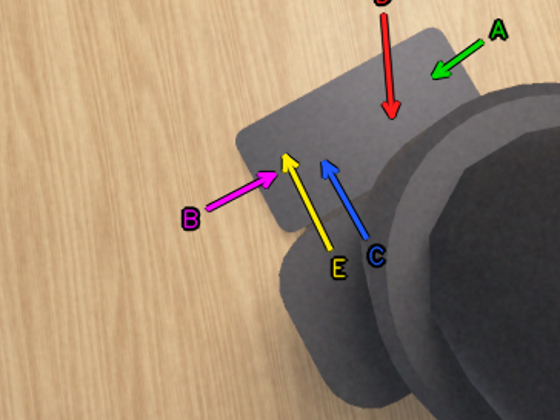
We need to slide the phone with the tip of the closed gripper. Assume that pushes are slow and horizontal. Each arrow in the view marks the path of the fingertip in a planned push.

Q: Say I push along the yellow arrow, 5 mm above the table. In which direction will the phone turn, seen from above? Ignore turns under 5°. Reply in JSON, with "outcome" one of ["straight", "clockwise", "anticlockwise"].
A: {"outcome": "clockwise"}
